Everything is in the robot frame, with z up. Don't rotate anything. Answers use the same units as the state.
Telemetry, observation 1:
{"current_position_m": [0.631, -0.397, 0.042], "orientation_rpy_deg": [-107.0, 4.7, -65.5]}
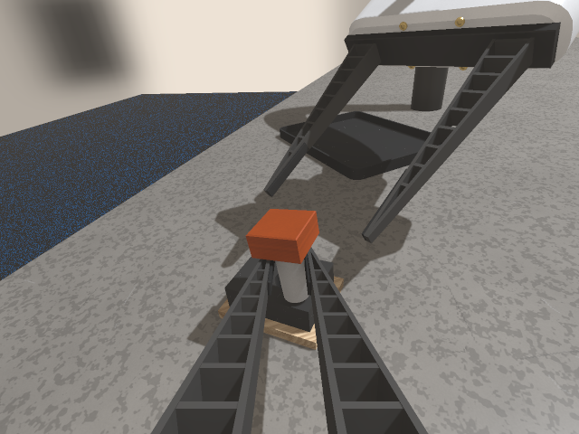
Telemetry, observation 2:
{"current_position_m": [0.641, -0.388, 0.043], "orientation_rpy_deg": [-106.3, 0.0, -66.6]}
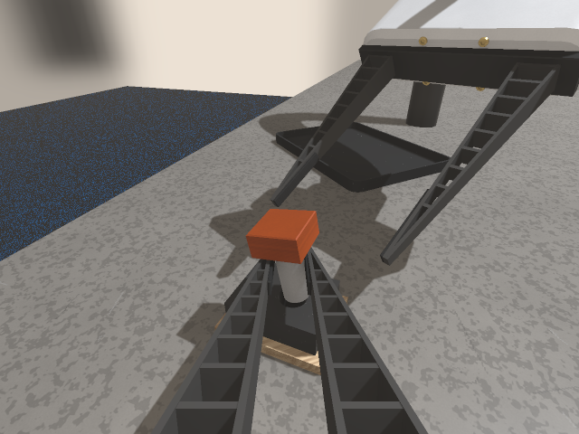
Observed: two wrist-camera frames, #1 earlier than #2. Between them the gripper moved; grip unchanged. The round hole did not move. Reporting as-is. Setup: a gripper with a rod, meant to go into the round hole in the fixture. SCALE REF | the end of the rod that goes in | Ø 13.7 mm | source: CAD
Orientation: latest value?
[-106.3, 0.0, -66.6]
